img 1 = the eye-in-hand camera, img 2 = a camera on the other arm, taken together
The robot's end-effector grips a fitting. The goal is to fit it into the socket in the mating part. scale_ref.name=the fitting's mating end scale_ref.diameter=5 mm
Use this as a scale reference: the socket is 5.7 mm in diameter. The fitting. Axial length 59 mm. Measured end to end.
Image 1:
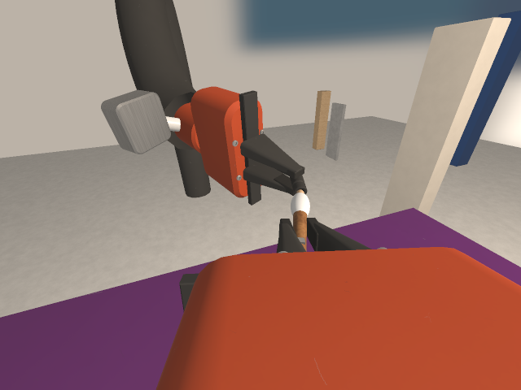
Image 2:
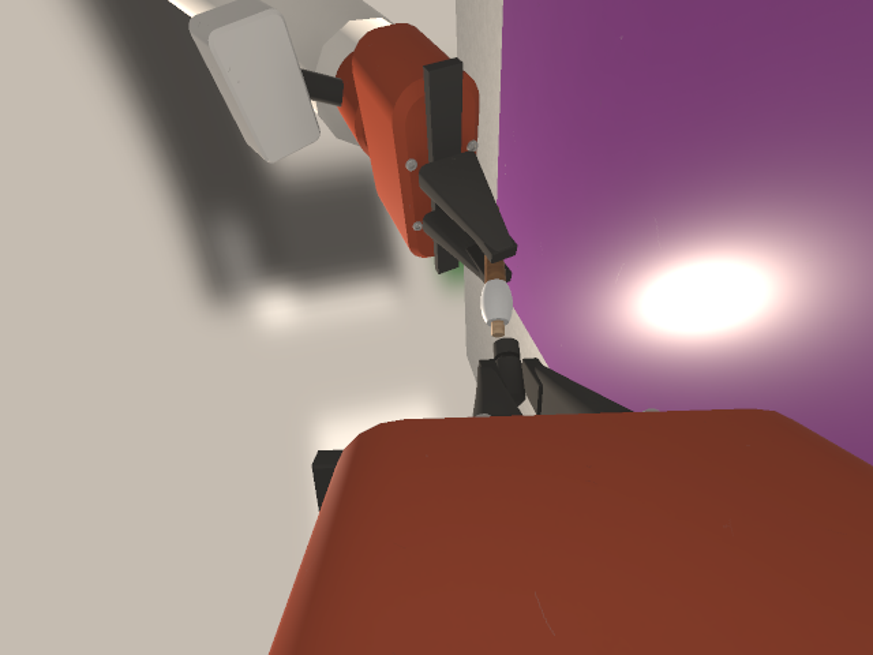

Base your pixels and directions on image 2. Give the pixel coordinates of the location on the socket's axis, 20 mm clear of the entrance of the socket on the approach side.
[501, 301]

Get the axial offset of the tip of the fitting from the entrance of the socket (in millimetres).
3.1

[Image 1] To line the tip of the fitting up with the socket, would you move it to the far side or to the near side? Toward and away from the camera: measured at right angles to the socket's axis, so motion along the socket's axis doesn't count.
Far side

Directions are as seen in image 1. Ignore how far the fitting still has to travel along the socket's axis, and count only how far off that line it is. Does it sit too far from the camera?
No.

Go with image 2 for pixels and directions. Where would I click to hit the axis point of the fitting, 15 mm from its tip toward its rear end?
[496, 299]

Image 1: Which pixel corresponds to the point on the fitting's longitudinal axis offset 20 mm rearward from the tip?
[300, 213]

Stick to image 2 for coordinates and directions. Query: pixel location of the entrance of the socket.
[505, 343]

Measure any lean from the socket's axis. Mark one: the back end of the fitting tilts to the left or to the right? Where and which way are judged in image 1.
left

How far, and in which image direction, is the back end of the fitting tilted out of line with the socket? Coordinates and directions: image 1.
10° to the left

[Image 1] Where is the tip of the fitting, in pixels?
[300, 192]

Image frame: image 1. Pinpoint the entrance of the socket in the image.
[300, 192]

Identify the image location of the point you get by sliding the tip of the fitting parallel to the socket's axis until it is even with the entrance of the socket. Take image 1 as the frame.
[299, 189]

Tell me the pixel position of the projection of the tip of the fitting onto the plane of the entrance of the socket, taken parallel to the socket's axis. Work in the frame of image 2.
[498, 342]

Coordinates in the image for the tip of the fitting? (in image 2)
[498, 335]

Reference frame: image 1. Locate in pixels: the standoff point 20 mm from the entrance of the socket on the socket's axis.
[306, 212]

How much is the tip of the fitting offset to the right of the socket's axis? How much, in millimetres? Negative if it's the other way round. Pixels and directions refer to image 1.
-0.2
